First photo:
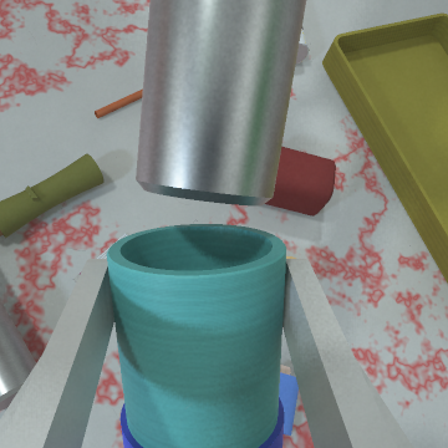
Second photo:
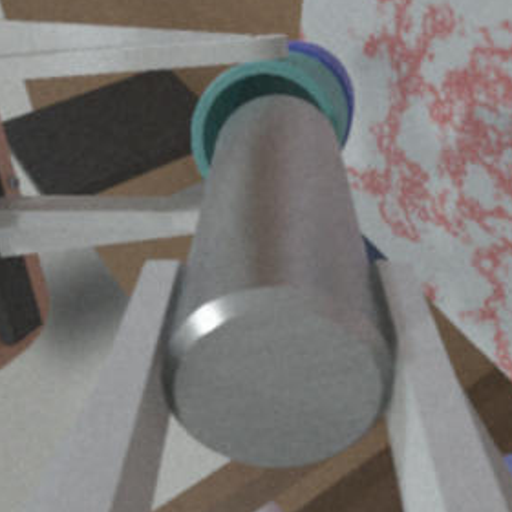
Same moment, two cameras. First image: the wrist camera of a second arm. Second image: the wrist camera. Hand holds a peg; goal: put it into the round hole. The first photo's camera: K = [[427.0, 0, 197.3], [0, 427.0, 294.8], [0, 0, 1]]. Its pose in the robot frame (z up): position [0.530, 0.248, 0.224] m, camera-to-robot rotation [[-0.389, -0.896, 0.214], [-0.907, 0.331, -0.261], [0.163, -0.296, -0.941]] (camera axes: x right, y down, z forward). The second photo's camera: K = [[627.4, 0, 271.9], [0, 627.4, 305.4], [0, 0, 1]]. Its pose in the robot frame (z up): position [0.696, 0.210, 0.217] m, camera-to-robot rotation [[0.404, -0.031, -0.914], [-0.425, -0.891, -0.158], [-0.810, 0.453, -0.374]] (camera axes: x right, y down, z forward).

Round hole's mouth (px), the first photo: (196, 244)
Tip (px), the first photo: (203, 197)
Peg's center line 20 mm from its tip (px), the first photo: (216, 92)
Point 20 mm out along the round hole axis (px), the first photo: (192, 142)
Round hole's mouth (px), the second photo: (265, 142)
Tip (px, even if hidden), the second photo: (277, 156)
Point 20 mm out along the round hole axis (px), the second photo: (251, 159)
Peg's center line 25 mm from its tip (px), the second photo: (277, 200)
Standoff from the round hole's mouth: 9.0 mm
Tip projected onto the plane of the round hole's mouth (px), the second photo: (282, 148)
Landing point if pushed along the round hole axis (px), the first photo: (204, 239)
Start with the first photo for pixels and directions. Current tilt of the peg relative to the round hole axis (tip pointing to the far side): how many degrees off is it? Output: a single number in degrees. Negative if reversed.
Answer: -7
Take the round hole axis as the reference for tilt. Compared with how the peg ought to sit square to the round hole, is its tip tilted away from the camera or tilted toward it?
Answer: Toward it
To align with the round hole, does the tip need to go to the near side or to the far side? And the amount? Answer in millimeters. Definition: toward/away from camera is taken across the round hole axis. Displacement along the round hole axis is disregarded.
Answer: 4.1 mm to the near side
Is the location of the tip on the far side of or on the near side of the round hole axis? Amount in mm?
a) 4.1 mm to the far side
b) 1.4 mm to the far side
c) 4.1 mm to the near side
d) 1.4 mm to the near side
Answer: a
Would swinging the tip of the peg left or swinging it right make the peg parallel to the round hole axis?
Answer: Right
